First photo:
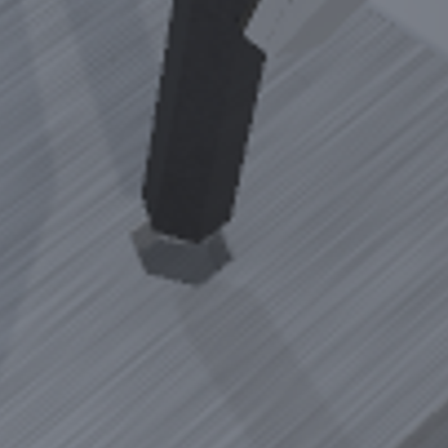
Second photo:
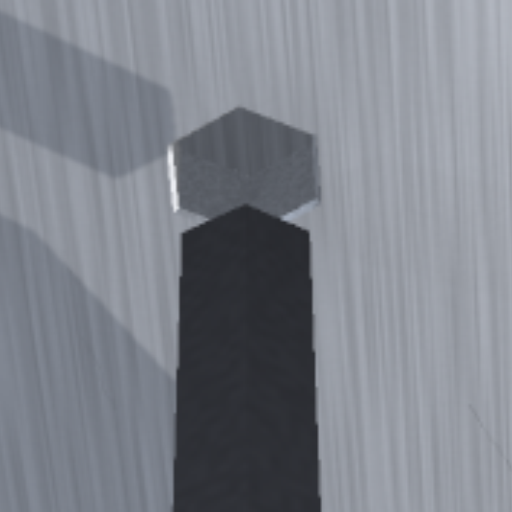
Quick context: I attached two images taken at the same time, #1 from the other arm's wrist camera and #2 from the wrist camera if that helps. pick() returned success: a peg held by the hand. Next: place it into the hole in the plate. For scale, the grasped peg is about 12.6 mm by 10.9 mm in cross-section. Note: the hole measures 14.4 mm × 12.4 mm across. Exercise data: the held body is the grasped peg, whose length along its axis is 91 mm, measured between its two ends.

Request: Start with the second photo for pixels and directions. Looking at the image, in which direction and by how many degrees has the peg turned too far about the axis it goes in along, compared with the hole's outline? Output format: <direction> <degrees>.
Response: clockwise 4
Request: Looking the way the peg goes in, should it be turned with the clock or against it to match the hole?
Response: Against it
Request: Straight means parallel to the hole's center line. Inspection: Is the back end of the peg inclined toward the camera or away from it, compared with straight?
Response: The back end is inclined 2° away from the camera.
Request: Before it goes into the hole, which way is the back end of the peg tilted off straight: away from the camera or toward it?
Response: The back end is tilted 2° away from the camera.
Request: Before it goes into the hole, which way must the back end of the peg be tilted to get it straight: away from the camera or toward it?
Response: The back end must be tilted 2° toward the camera.
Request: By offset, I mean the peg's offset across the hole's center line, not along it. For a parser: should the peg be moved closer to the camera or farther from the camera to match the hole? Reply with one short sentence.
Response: It should be moved closer to the camera.
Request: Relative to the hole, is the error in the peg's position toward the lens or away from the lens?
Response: Away from the lens
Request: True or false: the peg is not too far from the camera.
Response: False
